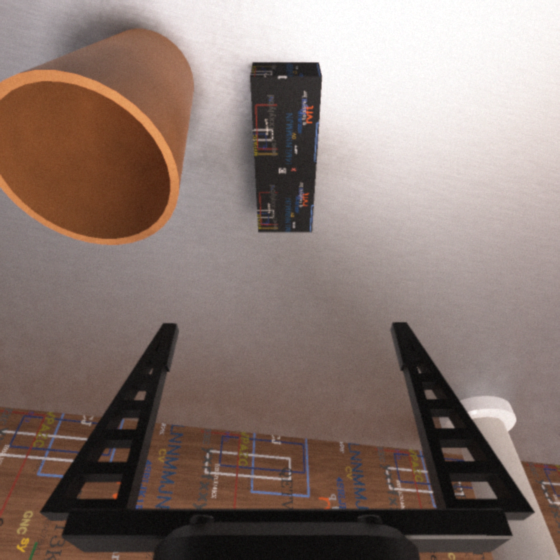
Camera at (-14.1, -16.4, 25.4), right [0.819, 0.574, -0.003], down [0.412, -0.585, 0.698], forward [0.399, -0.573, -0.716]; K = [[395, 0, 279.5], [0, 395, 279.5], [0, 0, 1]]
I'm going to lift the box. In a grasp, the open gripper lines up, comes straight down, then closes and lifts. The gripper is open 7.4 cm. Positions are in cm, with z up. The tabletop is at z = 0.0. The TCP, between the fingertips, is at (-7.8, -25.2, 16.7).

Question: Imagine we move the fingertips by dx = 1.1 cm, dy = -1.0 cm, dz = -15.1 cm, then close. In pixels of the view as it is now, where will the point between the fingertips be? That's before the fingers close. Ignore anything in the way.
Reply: (288, 158)

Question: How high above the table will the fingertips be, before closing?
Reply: 1.6 cm

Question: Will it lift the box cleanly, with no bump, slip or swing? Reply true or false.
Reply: true
